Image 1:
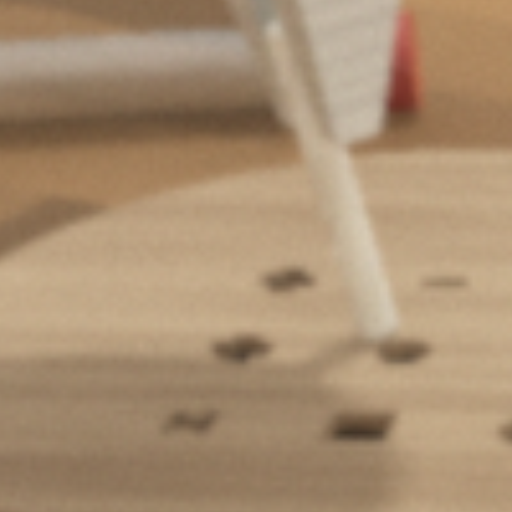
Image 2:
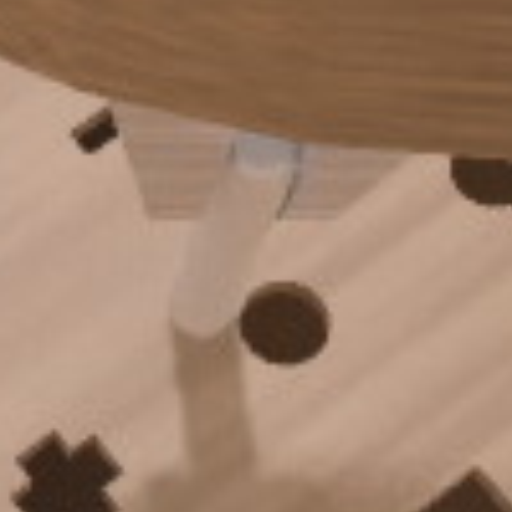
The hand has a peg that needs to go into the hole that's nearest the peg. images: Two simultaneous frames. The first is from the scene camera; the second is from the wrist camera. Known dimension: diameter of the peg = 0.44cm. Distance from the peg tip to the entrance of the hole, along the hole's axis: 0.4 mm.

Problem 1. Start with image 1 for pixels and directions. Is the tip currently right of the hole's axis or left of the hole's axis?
Left

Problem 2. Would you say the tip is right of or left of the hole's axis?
Left

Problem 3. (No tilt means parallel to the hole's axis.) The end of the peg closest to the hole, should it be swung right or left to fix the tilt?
It should be swung left.

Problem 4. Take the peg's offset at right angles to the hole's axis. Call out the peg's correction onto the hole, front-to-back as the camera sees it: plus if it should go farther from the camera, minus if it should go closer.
-5 mm

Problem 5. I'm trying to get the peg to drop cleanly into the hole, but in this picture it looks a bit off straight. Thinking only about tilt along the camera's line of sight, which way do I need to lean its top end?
Away from the camera

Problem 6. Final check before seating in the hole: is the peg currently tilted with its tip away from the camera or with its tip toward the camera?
It is tilted with its tip 6° away from the camera.
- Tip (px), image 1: (379, 331)
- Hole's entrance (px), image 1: (403, 352)
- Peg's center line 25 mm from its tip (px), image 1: (319, 134)
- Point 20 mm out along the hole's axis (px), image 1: (381, 181)
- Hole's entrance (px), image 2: (284, 323)
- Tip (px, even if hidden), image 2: (200, 306)
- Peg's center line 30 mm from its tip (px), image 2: (247, 180)
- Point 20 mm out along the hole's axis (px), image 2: (322, 190)
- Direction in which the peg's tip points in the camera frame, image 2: [0.00, 0.15, 0.99]
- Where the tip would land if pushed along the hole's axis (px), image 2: (200, 309)
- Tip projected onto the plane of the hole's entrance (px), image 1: (379, 335)

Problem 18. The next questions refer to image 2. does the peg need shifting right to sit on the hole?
yes

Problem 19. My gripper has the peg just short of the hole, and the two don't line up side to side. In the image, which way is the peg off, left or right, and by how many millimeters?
Left, 6 mm
